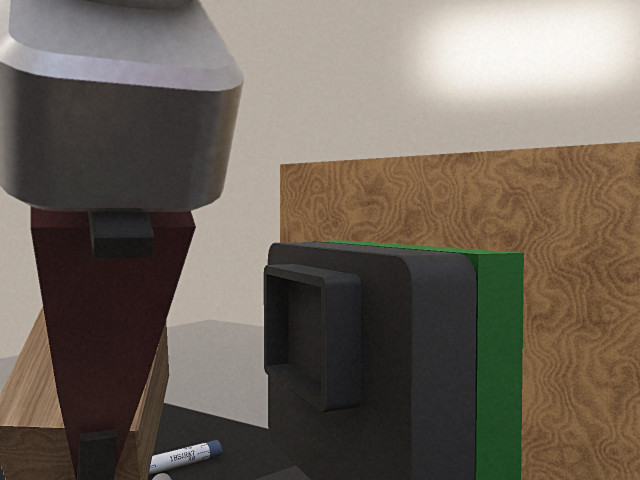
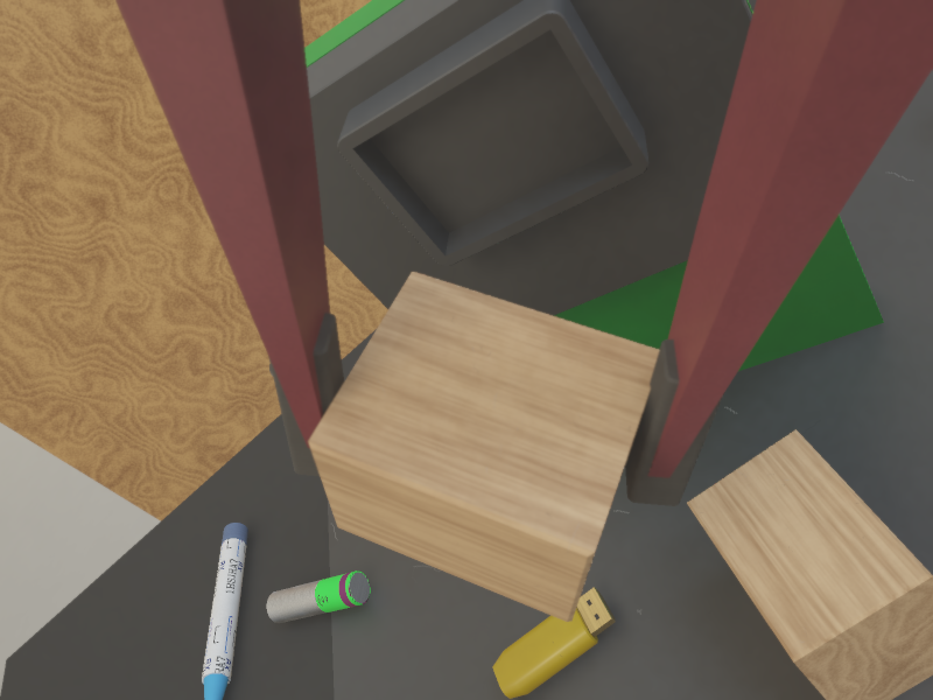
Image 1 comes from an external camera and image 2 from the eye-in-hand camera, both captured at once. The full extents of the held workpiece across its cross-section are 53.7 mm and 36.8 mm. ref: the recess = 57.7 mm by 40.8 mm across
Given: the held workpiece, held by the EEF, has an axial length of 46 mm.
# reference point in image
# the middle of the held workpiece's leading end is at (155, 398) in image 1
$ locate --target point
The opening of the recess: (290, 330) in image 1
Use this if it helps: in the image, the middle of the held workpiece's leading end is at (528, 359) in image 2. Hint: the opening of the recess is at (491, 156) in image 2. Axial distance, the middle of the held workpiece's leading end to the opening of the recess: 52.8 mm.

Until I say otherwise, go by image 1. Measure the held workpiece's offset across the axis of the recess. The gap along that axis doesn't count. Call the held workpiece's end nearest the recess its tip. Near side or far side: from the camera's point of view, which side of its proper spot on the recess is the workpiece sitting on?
Far side
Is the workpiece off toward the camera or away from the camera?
away from the camera
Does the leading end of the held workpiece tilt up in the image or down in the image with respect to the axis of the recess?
Down
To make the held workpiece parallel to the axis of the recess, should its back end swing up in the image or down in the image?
Down
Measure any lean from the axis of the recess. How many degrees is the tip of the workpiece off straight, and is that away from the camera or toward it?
18°, toward the camera
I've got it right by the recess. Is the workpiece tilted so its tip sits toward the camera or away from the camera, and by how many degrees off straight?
Tip toward the camera, 18°
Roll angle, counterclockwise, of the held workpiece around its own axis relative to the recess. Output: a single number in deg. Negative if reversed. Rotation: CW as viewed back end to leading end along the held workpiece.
-36
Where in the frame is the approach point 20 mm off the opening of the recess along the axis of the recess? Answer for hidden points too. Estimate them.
(242, 334)
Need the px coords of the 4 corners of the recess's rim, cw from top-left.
(266, 273), (321, 287), (320, 401), (266, 365)
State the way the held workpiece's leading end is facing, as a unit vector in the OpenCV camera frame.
[0.99, 0.07, 0.09]
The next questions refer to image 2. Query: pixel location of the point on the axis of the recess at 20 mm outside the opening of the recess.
(486, 204)
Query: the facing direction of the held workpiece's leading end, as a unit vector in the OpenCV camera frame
[0.39, -0.75, 0.54]
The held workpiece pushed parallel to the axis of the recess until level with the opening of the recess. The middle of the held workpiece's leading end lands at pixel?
(534, 214)
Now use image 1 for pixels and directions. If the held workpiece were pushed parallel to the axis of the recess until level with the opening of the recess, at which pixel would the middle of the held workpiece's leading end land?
(290, 383)
